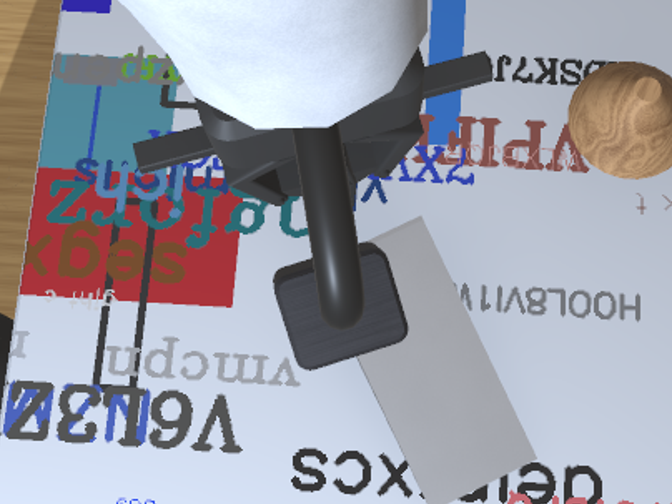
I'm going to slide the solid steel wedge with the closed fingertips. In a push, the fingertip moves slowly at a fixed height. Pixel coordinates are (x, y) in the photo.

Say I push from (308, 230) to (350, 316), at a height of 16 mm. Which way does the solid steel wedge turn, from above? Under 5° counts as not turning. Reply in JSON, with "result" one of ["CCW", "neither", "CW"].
{"result": "CCW"}
